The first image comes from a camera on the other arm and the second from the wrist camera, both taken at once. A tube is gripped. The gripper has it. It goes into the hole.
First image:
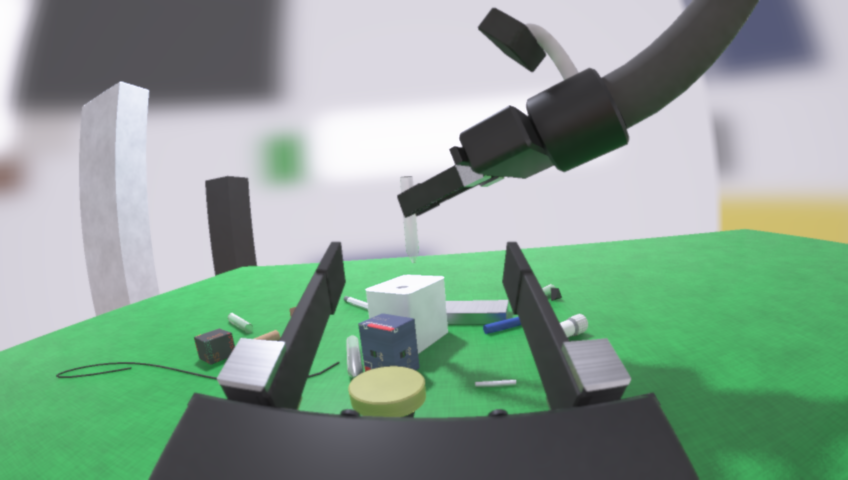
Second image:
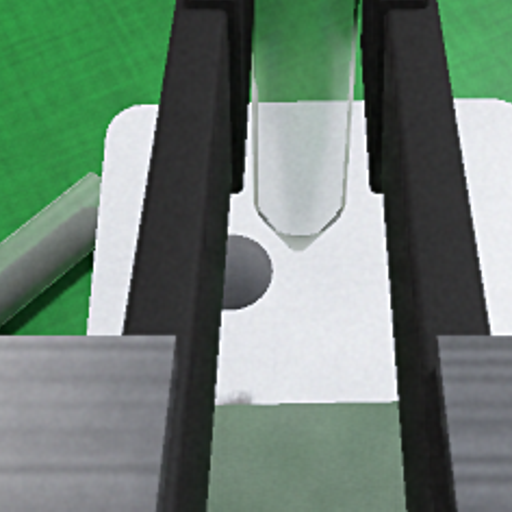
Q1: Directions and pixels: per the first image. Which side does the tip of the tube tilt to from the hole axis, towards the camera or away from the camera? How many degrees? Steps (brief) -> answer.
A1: If it were straight, the tube would be seen about 81° from end-on
It's seen about 82° from end-on
Its upper end leans 82 - 81 = 1° away from the camera, so its tip points towards the camera
=> 1 degree towards
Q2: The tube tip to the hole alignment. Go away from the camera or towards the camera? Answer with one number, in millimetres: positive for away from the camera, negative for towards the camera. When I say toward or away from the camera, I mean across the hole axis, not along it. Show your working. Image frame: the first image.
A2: The first image: tip at (413, 262), hole at (402, 287)
The second image: tip at (298, 242), hole at (230, 271)
Let g be the gap along the axis, d the offset away from the first image's camera, and s the offset to the right in the first image
s ≈ 13.2 mm
In the first image it looks 22.1 mm out along the axis: 0.97 g + 0.23 d = 22.1
In the second image it looks 9.7 mm across the axis (right is positive): 0.85 d + 0.52 s = 9.7
Solving: g = 22.0 mm, d = 3.3 mm
=> -3.3
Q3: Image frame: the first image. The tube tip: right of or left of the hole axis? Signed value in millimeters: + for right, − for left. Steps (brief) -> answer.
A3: Tip at (413, 262), hole at (402, 287)
Gap along the axis ≈ 22.0 mm
Pushed straight in, it lands at (415, 285)
Its miss has a component of 13.6 px right
Scale that way ≈ 1.03 px/mm
Offset = 13.6 / 1.03 = 13.2 mm
=> 13.2
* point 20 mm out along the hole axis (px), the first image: (400, 266)
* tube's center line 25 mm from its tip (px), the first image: (411, 237)
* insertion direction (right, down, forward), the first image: [0.08, 0.99, 0.10]
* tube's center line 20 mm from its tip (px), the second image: (300, 155)
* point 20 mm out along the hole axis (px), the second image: (225, 197)
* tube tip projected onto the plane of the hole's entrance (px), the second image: (298, 323)
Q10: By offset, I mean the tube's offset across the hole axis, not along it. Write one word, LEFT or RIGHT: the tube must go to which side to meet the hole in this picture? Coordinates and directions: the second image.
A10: LEFT
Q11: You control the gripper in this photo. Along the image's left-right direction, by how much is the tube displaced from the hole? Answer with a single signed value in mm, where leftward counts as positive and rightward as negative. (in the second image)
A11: -10.0 mm
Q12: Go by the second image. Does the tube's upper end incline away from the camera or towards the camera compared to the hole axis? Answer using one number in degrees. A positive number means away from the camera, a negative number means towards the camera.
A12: 1
